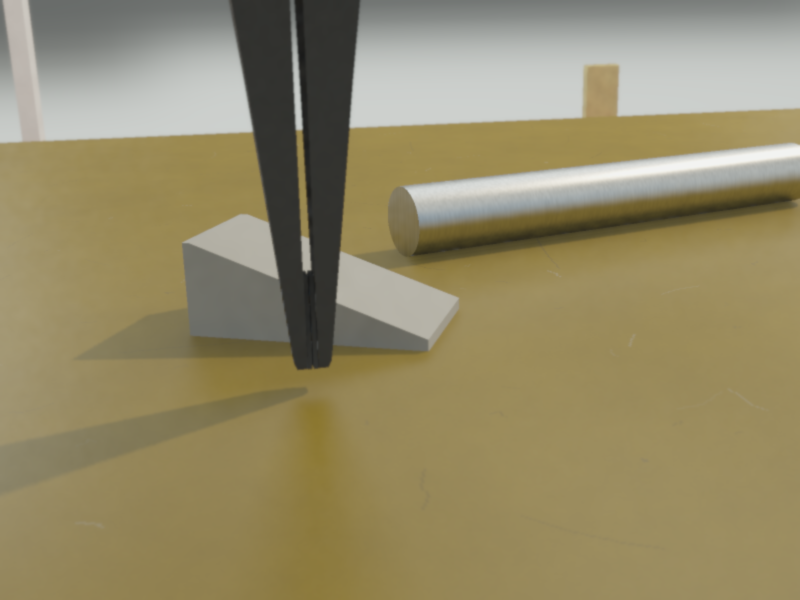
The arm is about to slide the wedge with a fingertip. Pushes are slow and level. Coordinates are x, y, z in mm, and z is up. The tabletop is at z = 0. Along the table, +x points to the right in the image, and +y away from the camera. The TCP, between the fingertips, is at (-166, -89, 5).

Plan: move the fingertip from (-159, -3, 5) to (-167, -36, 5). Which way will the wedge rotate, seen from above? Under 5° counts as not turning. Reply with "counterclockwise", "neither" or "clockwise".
clockwise
